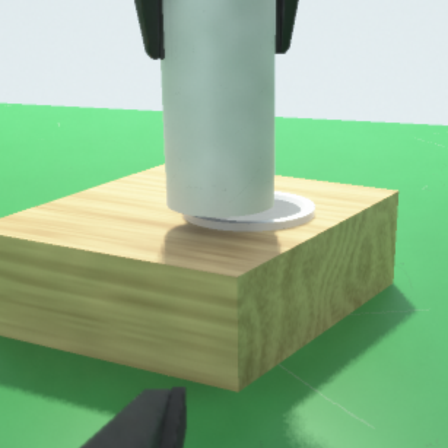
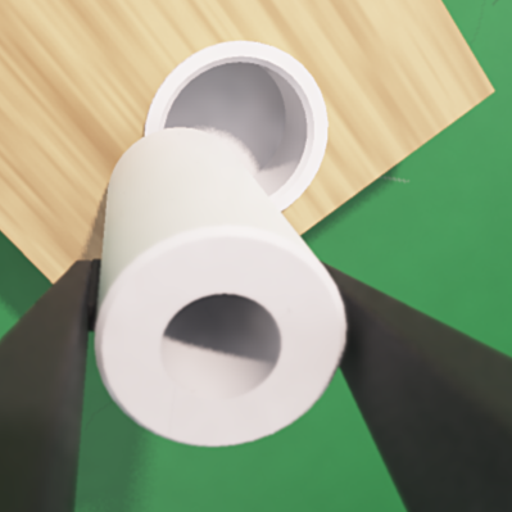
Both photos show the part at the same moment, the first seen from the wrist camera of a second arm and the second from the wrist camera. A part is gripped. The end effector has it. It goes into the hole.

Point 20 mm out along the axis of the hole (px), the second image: [252, 157]
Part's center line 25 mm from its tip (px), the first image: [218, 116]
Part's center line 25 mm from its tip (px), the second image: [187, 234]
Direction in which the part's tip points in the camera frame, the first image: [0.00, 0.89, 0.45]

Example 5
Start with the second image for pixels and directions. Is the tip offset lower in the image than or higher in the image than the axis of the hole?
Lower

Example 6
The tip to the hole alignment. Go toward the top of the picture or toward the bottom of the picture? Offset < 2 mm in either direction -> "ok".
Up

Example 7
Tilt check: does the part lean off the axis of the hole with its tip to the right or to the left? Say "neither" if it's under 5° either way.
neither
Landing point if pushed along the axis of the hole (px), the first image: [220, 219]
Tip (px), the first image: [220, 203]
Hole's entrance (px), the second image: [235, 139]
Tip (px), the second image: [177, 199]
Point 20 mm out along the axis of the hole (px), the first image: [248, 141]
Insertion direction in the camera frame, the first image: [0.00, 0.89, 0.45]
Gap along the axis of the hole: 5.0 mm

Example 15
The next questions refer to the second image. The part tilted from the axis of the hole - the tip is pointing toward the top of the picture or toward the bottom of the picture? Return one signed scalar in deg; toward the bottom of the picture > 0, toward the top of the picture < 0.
0

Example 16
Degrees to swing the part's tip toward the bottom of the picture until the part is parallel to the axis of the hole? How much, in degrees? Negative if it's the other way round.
0
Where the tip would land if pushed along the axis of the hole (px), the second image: [175, 193]
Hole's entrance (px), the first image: [248, 205]
